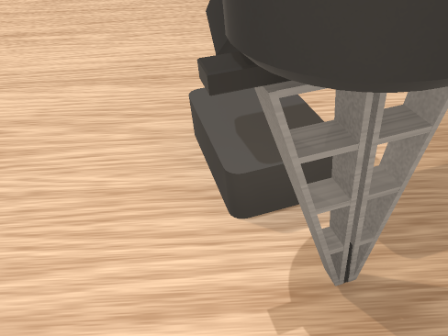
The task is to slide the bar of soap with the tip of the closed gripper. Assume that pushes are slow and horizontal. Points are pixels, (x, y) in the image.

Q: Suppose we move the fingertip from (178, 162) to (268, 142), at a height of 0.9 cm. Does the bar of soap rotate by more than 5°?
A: No.
